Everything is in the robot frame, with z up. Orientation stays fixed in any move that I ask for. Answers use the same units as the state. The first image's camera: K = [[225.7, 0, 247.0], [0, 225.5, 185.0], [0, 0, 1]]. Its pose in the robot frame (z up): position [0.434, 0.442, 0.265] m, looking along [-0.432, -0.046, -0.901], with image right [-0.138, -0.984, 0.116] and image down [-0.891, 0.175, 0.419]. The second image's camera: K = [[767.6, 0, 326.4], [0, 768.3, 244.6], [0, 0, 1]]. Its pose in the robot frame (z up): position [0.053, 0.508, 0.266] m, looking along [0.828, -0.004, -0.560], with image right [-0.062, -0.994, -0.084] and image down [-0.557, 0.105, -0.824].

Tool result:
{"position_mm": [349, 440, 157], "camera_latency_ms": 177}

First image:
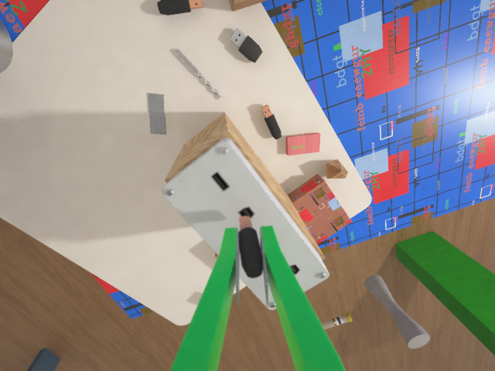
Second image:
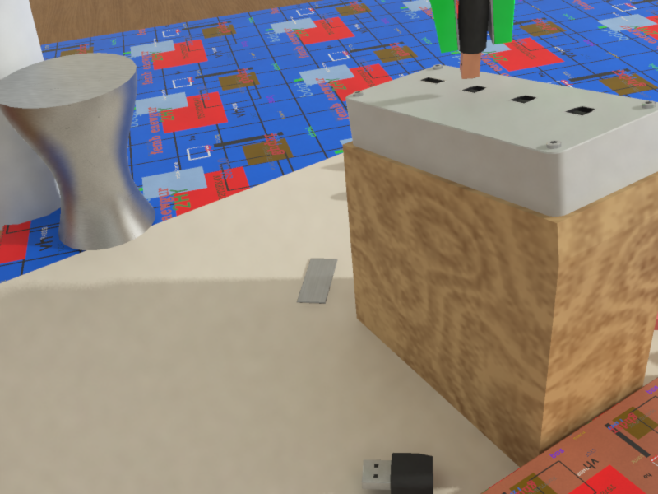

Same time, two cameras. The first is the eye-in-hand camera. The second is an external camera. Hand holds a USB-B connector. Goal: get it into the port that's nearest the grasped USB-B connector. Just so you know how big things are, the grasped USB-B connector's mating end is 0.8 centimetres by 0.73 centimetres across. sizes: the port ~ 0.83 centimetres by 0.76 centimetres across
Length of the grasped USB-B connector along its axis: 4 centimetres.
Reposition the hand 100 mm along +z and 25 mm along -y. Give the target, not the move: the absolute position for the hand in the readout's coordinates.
[349, 415, 257]
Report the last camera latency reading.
177 ms
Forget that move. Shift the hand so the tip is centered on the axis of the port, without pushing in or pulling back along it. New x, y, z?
[350, 438, 157]
